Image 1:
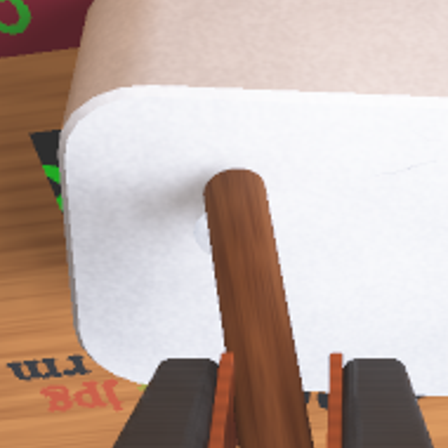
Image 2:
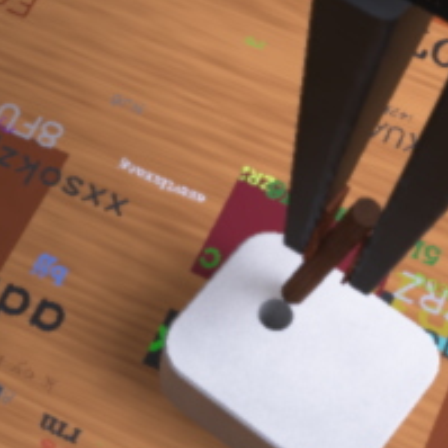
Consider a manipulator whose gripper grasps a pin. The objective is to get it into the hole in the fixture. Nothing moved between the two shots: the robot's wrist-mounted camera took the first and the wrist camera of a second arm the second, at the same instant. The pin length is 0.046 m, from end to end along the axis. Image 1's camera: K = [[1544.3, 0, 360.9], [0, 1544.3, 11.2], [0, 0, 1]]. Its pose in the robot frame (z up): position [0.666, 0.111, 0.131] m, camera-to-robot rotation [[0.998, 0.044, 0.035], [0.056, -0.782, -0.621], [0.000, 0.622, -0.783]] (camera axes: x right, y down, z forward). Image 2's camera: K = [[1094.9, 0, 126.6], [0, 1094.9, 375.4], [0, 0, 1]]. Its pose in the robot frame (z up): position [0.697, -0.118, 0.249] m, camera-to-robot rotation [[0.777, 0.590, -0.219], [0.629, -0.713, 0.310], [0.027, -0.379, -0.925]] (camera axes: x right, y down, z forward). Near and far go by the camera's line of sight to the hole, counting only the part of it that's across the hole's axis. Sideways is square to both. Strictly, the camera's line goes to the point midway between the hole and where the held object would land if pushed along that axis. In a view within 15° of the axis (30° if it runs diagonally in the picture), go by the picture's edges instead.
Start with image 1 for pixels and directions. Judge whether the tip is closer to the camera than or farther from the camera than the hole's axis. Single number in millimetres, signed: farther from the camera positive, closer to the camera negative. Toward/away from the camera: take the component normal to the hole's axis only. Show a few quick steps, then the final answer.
Image 1: tip at (234, 191), hole at (234, 234)
Image 2: tip at (293, 292), hole at (275, 314)
Let g be the gap along the axis, d the offset away from image 1's camera, and s the offset to the right in image 1
s ≈ -0.4 mm
In image 1 it looks -4.3 mm out along the axis: 0.73 g + 0.68 d = -4.3
In image 2 it looks 6.2 mm out along the axis: 0.45 g - 0.83 d - 0.33 s = 6.2
Solving: g = 0.6 mm, d = -7.0 mm
=> -7.0
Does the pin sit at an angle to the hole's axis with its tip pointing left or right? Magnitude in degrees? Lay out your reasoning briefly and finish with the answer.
Tip at (234, 191)
30 mm back along its center line: (274, 437)
If it were straight, that would be at (211, 442)
The difference has a component of 62.4 px right
At about 11.74 px/mm, that's 62.4 / 11.74 = 5.3 mm
Its back end leans asin(5.3 / 30) = 10° that way, so its tip points left
=> 10° left
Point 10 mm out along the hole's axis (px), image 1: (227, 308)
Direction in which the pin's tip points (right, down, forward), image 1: [-0.18, -0.61, 0.77]
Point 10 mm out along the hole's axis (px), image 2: (282, 295)
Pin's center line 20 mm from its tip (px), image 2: (322, 260)
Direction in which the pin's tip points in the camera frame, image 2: [-0.17, 0.27, 0.95]
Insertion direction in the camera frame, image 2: [-0.03, 0.38, 0.92]
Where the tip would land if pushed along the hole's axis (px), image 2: (293, 294)
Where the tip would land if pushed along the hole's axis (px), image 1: (234, 186)
